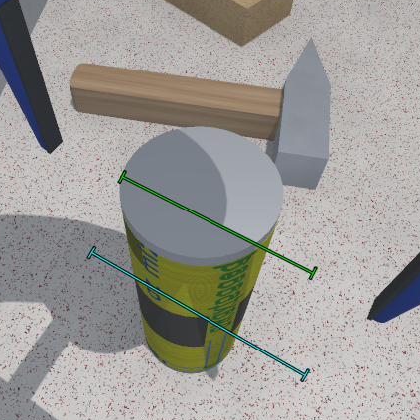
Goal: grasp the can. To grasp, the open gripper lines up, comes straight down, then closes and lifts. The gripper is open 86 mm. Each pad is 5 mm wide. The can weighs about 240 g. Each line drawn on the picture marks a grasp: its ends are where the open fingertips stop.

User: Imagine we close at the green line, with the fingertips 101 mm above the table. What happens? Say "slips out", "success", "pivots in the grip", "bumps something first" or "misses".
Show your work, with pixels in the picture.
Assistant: Open fingertips: (122, 176) and (312, 273)
Way in: clear.
The fingers overlap it by 33 mm from their tips.
Width at the pads: 50 mm
Once gripped, the pads press on it about 15° from head-on.
Weight: about 240 g
Center of mass: (194, 276), 9 mm horizontally from the middle of where it's gripped
The pads can hold that.
Answer: success
